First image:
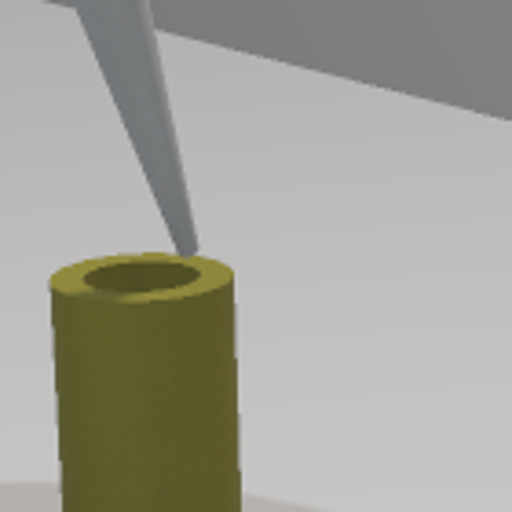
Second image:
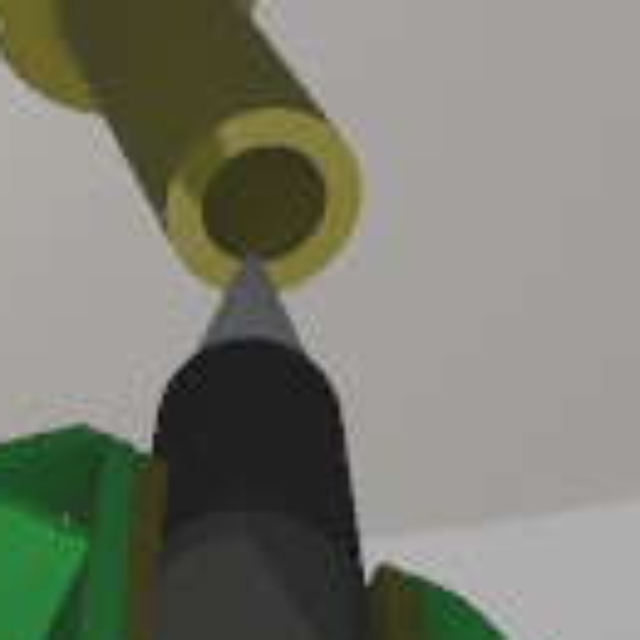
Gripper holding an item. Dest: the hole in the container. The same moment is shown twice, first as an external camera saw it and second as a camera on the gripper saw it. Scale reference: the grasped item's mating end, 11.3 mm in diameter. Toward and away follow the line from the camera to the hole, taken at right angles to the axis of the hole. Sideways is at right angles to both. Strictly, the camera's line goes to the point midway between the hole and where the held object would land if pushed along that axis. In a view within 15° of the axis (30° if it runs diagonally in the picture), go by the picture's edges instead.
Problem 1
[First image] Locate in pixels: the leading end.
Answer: (188, 251)
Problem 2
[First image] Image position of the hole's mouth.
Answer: (141, 276)
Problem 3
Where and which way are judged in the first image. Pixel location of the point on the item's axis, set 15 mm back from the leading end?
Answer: (150, 126)
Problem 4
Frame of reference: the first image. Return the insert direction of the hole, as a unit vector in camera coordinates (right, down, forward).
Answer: [0.04, 0.89, 0.45]
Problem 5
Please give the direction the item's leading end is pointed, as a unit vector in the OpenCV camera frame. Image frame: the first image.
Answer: [0.25, 0.70, 0.67]
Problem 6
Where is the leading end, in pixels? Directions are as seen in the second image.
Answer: (251, 265)
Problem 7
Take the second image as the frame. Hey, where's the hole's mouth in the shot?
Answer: (264, 204)
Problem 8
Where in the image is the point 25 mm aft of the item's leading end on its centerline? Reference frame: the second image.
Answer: (250, 327)
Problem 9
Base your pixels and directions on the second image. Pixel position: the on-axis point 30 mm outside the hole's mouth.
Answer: (360, 355)
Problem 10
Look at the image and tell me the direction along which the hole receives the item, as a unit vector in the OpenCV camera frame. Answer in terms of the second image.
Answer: [-0.26, -0.52, 0.81]
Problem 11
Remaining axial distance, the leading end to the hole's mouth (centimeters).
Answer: 0.29 cm
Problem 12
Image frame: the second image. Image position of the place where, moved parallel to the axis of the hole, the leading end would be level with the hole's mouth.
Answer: (243, 252)
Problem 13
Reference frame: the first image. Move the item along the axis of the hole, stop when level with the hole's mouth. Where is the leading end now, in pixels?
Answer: (189, 278)
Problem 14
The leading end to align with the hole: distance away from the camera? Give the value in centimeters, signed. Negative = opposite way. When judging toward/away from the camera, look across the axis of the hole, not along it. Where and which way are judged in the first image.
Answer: 0.15
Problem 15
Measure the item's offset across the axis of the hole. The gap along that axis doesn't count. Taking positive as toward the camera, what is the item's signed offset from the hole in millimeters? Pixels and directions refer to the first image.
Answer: +1.5 mm
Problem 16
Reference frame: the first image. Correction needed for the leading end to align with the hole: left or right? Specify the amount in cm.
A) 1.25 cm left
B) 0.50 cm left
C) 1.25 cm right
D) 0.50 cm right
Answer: B
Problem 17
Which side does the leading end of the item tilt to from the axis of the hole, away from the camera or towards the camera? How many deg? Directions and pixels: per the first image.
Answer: away, 16.9 degrees
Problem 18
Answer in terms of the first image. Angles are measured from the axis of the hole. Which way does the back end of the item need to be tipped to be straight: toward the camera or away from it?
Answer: The back end needs to be tipped away from the camera.
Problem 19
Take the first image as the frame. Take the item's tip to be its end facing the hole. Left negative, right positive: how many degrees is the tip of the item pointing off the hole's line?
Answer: 13.2°
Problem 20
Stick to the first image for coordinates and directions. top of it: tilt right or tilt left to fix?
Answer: right
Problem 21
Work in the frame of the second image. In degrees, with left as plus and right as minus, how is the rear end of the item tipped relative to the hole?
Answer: +5.8°
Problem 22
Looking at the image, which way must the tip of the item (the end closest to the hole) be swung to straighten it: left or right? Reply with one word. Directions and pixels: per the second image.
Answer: left
